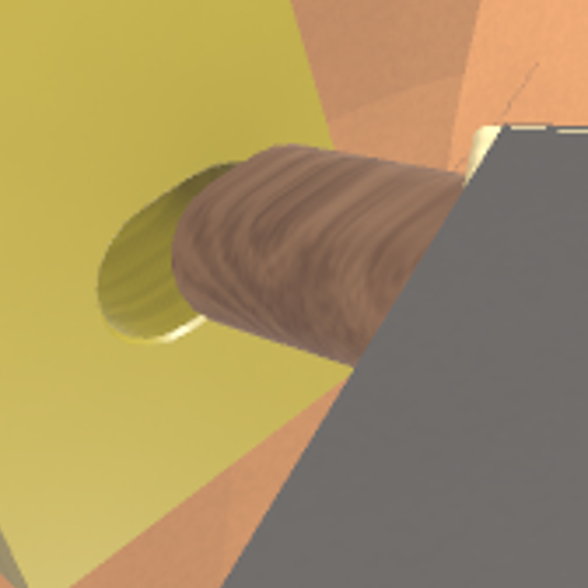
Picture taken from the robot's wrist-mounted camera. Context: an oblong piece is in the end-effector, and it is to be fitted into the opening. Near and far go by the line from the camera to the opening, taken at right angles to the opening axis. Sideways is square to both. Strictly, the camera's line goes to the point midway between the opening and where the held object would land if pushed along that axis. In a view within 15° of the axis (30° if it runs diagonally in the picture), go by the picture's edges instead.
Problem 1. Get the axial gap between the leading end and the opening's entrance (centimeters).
0.56 cm
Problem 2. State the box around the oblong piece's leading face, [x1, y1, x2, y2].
[178, 157, 332, 307]
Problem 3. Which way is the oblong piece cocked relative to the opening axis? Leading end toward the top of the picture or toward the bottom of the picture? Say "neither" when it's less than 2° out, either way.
Down
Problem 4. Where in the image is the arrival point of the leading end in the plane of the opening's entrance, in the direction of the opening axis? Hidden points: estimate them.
(211, 200)
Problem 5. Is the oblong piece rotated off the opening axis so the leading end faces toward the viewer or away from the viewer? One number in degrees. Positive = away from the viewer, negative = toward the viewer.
17
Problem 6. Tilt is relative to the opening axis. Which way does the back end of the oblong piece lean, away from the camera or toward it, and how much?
Toward the camera, 17 degrees.
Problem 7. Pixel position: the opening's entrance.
(193, 253)
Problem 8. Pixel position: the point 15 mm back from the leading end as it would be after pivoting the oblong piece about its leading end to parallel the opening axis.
(391, 321)
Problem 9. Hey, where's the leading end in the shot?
(257, 231)
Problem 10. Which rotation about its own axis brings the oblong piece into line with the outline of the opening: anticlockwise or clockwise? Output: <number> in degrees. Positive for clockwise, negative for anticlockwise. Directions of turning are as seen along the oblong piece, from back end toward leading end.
0
